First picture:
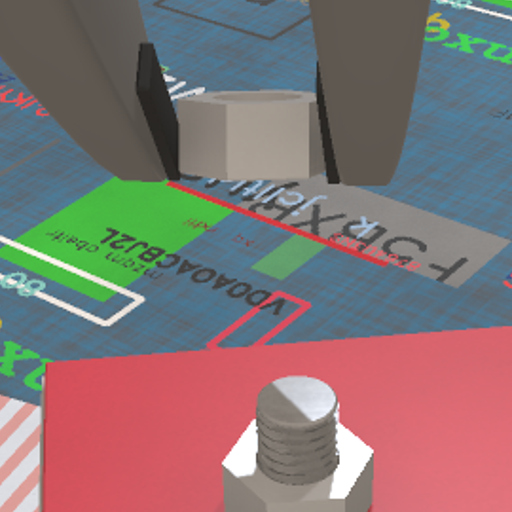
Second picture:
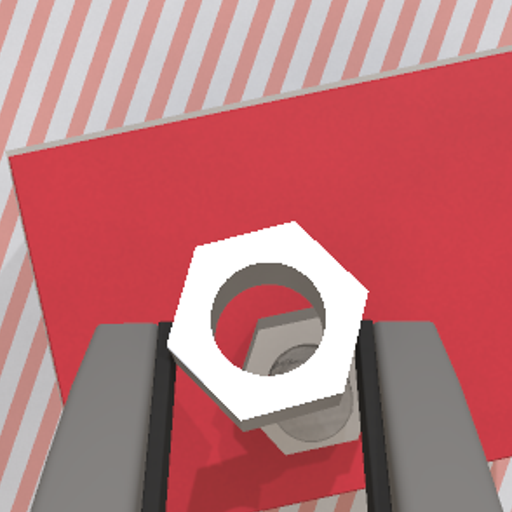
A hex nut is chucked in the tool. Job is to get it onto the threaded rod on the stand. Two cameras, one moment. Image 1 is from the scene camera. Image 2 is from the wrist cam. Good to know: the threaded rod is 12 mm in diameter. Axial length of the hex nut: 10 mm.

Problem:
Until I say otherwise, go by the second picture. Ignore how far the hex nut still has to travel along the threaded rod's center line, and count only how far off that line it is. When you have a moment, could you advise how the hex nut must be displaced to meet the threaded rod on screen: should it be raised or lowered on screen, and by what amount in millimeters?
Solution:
Lowered, 14.6 mm
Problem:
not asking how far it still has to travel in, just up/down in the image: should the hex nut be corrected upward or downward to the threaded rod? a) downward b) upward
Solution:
a
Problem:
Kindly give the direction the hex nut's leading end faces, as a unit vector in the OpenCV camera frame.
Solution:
[0.00, 0.33, 0.94]
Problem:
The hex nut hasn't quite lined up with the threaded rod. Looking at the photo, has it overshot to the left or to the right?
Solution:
It has overshot to the left.
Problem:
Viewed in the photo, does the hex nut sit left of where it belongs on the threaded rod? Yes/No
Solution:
Yes
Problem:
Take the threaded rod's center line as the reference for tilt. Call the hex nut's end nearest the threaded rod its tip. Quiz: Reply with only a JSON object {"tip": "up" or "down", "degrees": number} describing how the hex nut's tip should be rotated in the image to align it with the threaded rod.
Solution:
{"tip": "up", "degrees": 22}
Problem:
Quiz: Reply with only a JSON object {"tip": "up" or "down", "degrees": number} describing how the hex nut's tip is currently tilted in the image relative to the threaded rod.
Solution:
{"tip": "down", "degrees": 22}
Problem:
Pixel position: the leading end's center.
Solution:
(269, 337)
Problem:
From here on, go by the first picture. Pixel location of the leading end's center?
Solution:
(258, 170)
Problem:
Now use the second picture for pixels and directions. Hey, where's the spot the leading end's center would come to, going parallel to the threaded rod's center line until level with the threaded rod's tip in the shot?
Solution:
(266, 298)
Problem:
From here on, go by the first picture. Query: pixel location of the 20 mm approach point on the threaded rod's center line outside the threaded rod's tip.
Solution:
(295, 282)
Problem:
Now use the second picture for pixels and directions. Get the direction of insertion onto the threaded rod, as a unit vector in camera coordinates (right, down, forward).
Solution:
[-0.03, -0.04, 1.00]
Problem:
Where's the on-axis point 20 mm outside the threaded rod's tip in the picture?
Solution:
(320, 441)
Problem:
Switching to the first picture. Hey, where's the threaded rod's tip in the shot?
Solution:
(297, 399)
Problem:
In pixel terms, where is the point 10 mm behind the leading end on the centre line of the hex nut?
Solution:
(257, 98)
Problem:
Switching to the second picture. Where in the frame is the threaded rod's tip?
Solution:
(312, 402)
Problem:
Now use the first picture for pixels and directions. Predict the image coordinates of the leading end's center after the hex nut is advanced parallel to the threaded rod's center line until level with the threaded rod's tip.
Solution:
(263, 337)
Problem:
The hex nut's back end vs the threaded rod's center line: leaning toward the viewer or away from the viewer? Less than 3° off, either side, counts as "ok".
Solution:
Away
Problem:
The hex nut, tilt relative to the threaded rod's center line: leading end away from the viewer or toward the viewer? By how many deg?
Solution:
22° toward
